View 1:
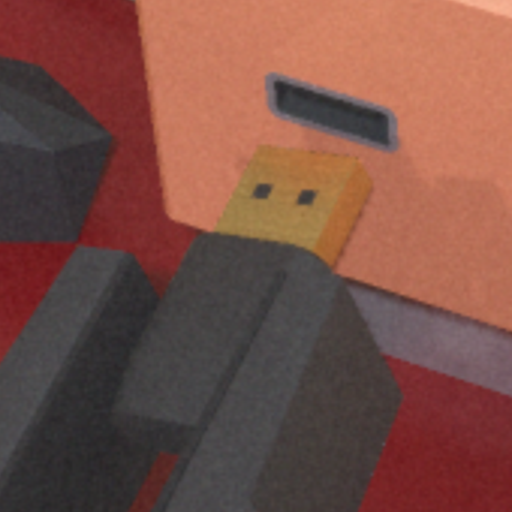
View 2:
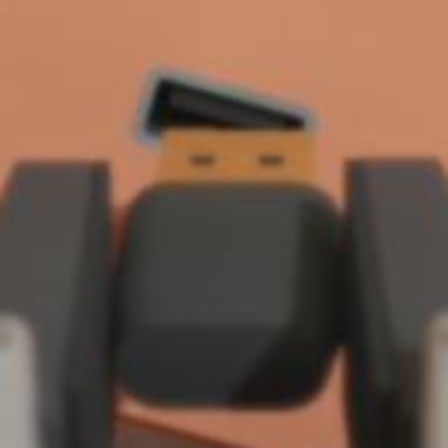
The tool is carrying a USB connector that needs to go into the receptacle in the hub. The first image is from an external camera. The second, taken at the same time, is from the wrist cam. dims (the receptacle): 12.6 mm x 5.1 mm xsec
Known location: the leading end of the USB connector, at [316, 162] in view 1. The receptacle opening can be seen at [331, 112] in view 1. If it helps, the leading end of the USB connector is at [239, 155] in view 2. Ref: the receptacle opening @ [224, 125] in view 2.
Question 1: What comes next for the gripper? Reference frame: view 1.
Tilt the USB connector's back end 3° left and 7° closer to the camera, pivoting on its tip. Turn it 17° clockwise, as seen from its back end. Move the USB connector 1.2 mm left. Then push it straight in.
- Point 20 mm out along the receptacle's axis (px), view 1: [246, 256]
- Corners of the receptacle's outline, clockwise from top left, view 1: [273, 78], [387, 113], [389, 146], [276, 111]
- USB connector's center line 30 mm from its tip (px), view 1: [188, 410]
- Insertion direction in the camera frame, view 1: [0.40, -0.70, 0.59]
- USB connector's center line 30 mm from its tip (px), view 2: [223, 343]
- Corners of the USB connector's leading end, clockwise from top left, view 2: [163, 129], [315, 130], [315, 181], [164, 180]
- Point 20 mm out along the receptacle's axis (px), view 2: [222, 207]
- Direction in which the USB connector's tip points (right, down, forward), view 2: [0.05, -0.40, 0.91]
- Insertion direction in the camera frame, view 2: [0.01, -0.29, 0.96]
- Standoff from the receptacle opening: 6.6 mm
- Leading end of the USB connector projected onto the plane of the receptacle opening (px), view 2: [239, 130]
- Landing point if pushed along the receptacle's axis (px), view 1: [343, 116]
